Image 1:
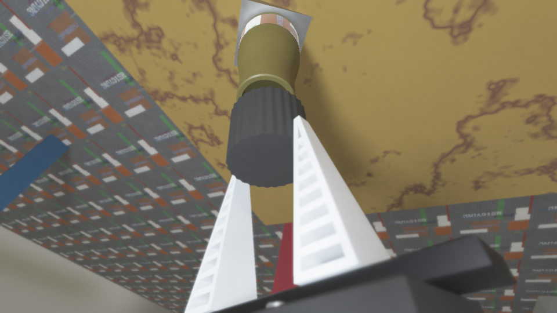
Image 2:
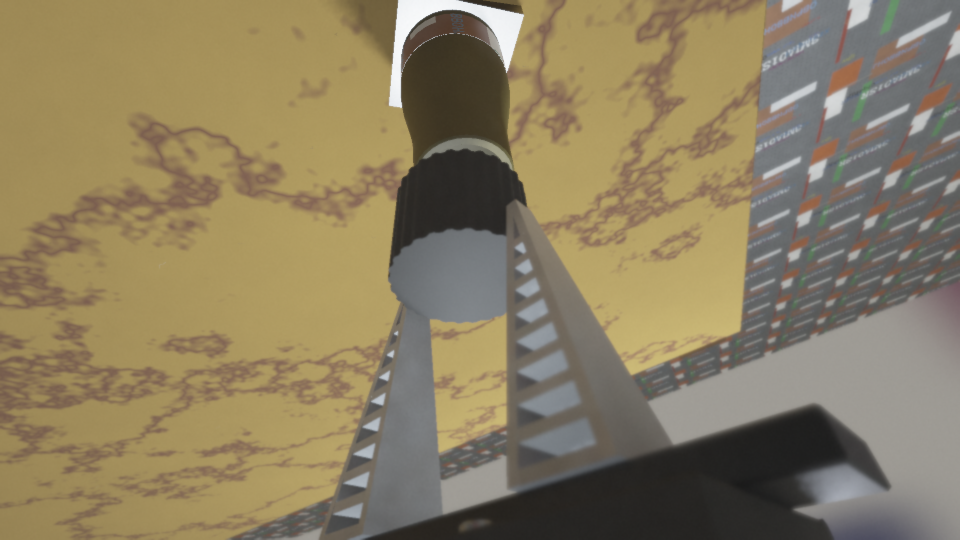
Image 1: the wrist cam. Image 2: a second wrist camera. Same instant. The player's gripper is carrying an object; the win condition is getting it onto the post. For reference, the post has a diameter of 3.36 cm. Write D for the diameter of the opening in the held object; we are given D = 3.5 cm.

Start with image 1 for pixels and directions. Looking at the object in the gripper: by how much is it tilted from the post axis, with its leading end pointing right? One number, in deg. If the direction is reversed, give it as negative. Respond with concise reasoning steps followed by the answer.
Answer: Leading end at (268, 118)
30 mm back along its center line: (269, 161)
If it were straight, that would be at (265, 159)
The difference has a component of 3.6 px right
At about 2.16 px/mm, that's 3.6 / 2.16 = 1.7 mm
Its back end leans asin(1.7 / 30) = 3° that way, so its leading end points left
Final answer: -3
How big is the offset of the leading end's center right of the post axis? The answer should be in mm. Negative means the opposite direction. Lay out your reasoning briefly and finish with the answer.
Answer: Leading end at (268, 118), post at (265, 101)
Gap along the axis ≈ 12.8 mm
Pushed straight on, it lands at (269, 103)
Its miss has a component of 3.5 px right
Scale that way ≈ 1.76 px/mm
Offset = 3.5 / 1.76 = 2.0 mm
Final answer: 2.0
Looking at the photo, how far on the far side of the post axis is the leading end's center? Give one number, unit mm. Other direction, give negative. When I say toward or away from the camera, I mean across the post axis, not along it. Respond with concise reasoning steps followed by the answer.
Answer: Image 1: leading end at (268, 118), post at (265, 101)
Image 2: leading end at (461, 203), post at (464, 179)
Let g be the gap along the axis, d the offset away from image 1's camera, and s the offset to the right in image 1
s ≈ 2.0 mm
In image 1 it looks 8.5 mm out along the axis: 0.58 g + 0.81 d - 0.01 s = 8.5
In image 2 it looks 7.1 mm out along the axis: 0.66 g - 0.75 d - 0.11 s = 7.1
Solving: g = 12.7 mm, d = 1.4 mm
Final answer: 1.4
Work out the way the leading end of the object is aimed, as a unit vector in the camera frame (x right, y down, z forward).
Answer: [-0.03, -0.77, 0.63]
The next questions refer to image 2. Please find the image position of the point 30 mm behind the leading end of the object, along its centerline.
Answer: (463, 277)
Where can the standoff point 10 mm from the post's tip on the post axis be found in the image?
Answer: (466, 200)
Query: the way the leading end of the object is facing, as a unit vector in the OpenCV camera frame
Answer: [-0.03, -0.77, 0.63]
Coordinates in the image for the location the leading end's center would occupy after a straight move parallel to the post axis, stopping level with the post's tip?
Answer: (458, 175)
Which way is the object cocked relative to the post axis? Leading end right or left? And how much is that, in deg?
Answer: right, 3°
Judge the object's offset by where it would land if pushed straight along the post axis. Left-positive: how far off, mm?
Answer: 1.8 mm
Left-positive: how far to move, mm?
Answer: -1.8 mm
